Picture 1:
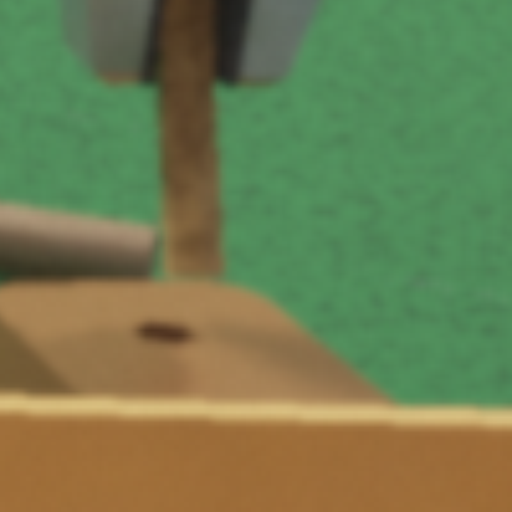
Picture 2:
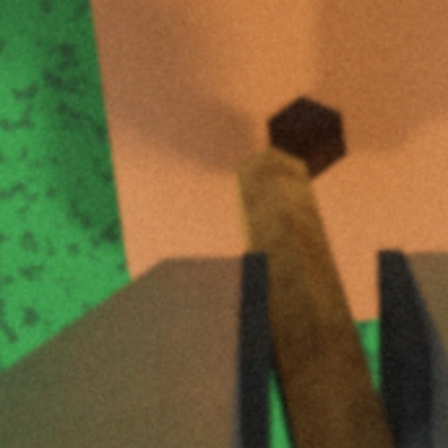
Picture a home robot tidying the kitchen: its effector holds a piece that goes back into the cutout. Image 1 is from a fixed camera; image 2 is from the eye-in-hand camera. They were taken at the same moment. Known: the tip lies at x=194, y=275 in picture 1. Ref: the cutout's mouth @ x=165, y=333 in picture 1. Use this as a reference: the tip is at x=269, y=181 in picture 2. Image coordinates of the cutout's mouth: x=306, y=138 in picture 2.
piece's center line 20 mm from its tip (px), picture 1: x=187, y=125
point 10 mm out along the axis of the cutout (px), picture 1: x=174, y=261
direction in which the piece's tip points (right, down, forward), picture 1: [0.08, 0.99, 0.10]
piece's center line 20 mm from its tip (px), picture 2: x=296, y=282
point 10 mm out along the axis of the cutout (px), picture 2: x=309, y=161
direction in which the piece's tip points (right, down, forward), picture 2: [-0.13, -0.35, 0.93]
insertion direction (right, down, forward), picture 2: [-0.02, -0.15, 0.99]
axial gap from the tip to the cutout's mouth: 7 mm
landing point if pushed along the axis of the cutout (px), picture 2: x=268, y=164
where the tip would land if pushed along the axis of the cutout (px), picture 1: x=188, y=326
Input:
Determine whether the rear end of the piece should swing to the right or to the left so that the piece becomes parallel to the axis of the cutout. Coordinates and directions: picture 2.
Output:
left
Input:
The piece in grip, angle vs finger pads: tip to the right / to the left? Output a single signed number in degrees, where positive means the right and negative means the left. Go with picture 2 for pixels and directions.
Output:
-6
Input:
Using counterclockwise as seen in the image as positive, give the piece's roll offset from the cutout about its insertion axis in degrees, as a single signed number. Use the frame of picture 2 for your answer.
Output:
-6
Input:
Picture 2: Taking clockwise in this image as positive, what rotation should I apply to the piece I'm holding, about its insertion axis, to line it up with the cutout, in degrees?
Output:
-6°
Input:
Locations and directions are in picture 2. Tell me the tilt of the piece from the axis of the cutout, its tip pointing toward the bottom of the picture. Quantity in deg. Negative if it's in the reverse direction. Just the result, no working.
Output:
-12
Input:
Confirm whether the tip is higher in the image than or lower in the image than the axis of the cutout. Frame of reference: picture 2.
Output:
lower
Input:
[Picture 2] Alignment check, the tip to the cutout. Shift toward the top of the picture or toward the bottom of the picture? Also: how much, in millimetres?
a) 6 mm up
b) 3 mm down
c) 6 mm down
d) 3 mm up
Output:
d
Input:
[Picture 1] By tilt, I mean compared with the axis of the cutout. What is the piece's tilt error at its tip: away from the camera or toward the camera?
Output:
The tip is off by 9° toward the camera.
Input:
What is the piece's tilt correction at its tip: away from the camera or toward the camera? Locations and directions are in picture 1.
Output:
The tip needs 9° away from the camera.
